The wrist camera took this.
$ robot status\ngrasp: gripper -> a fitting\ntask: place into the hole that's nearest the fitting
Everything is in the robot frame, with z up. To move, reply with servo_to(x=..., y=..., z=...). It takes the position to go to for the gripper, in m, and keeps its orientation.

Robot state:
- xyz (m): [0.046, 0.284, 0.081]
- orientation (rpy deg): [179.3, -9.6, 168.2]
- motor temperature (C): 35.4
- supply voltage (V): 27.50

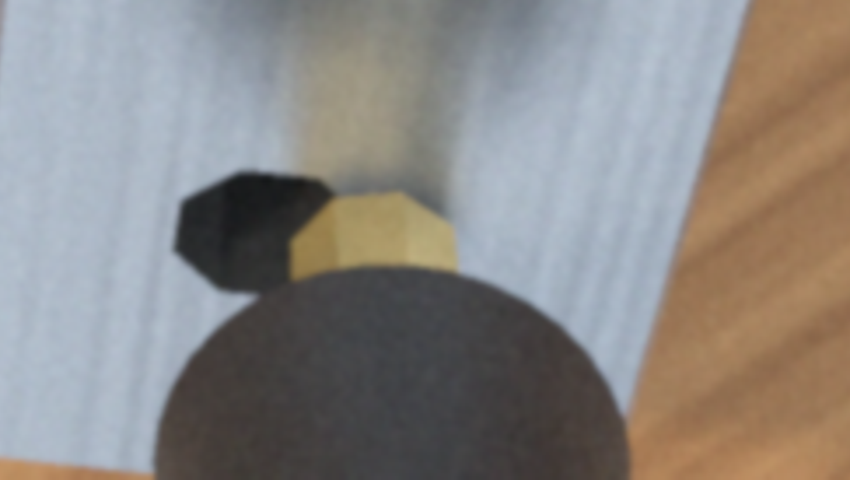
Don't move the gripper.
servo_to(x=0.046, y=0.284, z=0.081)
